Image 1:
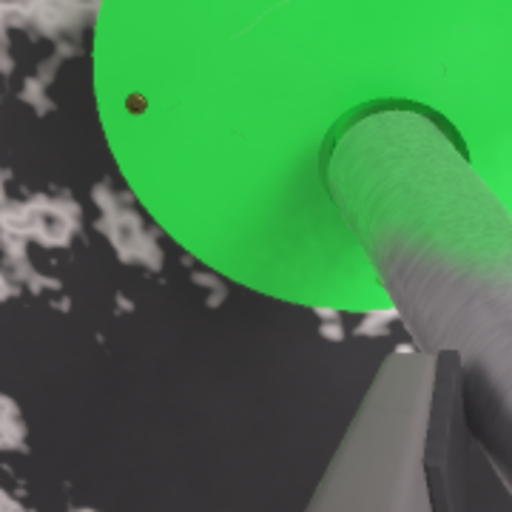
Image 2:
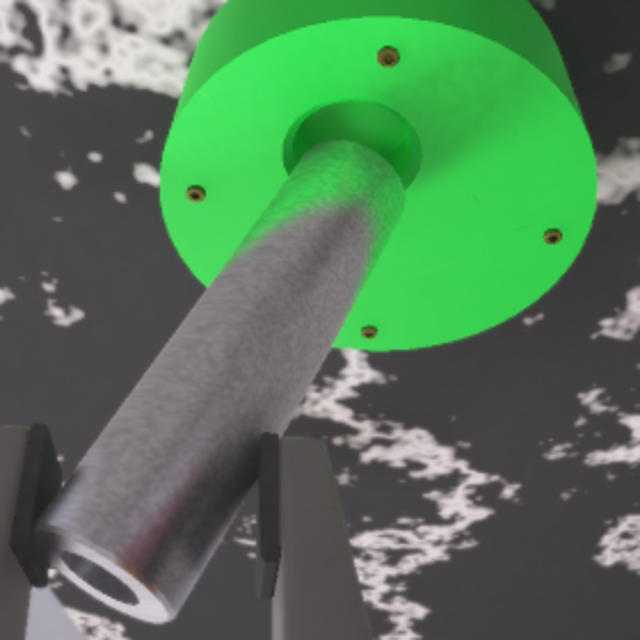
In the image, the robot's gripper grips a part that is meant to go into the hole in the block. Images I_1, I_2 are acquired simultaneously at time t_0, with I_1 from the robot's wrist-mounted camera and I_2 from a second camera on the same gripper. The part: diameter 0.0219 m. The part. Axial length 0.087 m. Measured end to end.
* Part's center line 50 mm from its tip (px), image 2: [229, 381]
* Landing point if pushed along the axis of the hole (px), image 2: [351, 168]
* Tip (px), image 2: [350, 188]
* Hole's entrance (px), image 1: [394, 167]
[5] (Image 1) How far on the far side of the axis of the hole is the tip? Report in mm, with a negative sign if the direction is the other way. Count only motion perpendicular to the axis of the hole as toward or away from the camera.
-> -3
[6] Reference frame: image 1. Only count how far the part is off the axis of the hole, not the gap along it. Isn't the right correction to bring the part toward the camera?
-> No
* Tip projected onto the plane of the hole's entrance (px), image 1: [391, 152]
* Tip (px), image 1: [389, 169]
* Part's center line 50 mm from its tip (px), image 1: [507, 332]
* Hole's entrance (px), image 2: [352, 156]
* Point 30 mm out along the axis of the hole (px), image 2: [348, 269]
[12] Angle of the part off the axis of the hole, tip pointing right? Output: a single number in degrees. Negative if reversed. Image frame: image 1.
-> -20
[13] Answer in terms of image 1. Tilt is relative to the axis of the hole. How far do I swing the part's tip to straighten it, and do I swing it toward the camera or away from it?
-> 4°, toward the camera
